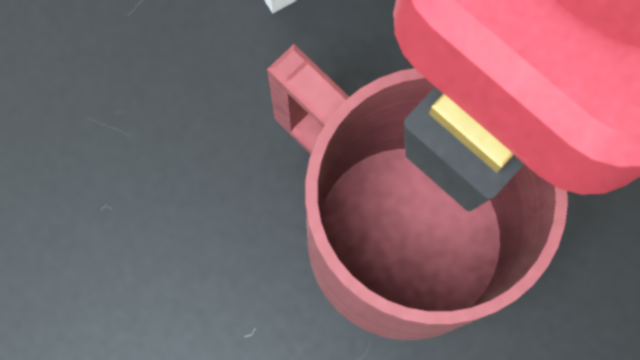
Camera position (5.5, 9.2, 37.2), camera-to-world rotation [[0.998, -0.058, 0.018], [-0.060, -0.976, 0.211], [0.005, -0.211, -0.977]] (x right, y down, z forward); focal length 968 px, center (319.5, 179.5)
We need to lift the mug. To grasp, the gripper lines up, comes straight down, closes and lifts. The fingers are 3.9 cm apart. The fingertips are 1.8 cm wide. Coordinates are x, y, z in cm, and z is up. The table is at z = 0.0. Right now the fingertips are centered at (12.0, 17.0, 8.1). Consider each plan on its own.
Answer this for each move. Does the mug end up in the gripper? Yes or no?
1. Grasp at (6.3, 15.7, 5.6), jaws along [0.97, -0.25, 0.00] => Yes
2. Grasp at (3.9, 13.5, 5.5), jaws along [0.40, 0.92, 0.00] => No
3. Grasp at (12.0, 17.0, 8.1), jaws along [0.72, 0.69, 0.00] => Yes
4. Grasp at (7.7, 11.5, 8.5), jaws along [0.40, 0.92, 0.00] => Yes
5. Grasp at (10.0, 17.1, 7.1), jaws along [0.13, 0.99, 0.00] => Yes
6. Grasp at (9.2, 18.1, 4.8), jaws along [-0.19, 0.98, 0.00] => Yes
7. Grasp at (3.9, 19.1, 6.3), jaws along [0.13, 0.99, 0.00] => No
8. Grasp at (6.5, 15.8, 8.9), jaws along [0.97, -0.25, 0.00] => Yes
